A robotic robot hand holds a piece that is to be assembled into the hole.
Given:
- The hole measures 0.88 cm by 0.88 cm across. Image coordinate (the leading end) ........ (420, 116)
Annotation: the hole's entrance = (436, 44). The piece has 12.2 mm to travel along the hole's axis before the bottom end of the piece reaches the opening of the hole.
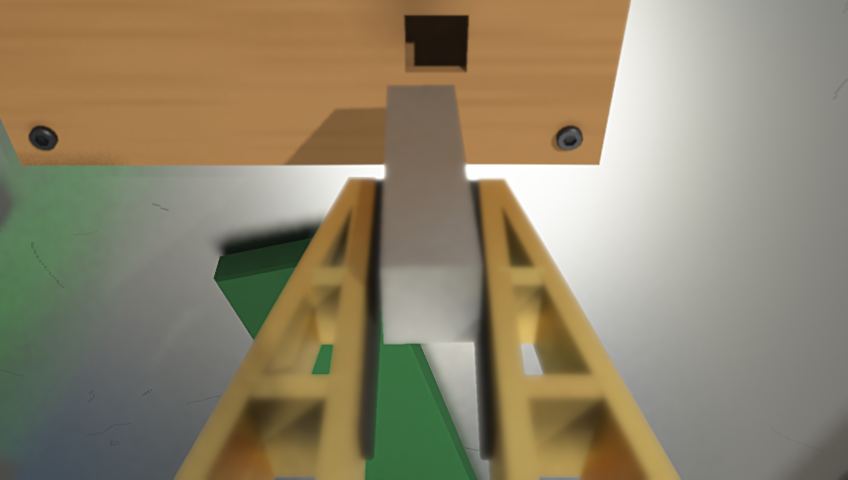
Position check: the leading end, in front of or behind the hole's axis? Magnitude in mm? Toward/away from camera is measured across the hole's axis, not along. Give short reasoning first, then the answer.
Leading end at (420, 116), hole at (436, 44)
Gap along the axis ≈ 12.2 mm
Pushed straight in, it lands at (421, 67)
Its miss has a component of 23.2 px away from the viewer
Scale that way ≈ 6.41 px/mm
Offset = 23.2 / 6.41 = 3.6 mm
Final answer: behind, 3.6 mm
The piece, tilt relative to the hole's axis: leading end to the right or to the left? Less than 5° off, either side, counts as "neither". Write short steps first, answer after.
Leading end at (420, 116)
30 mm back along its center line: (428, 249)
If it were straight, that would be at (419, 283)
The difference has a component of 9.4 px to the right
At about 10.12 px/mm, that's 9.4 / 10.12 = 0.9 mm
Its back end leans asin(0.9 / 30) = 2° that way, so its leading end points to the left
Final answer: neither
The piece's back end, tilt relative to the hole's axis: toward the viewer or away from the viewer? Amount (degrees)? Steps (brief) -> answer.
Leading end at (420, 116)
30 mm back along its center line: (428, 249)
If it were straight, that would be at (419, 283)
The difference has a component of 31.4 px toward the viewer
At about 7.19 px/mm, that's 31.4 / 7.19 = 4.4 mm
Its back end leans asin(4.4 / 30) = 8° that way, so its leading end points away from the viewer
Final answer: toward, 8°
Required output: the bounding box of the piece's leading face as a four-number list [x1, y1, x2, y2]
[386, 84, 454, 146]
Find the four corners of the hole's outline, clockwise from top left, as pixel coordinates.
(404, 15), (469, 15), (466, 72), (405, 72)
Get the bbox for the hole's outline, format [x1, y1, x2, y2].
[404, 15, 469, 72]
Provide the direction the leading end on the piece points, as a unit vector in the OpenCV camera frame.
[-0.03, -0.56, 0.83]
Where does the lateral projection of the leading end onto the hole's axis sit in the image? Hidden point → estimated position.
(437, 91)
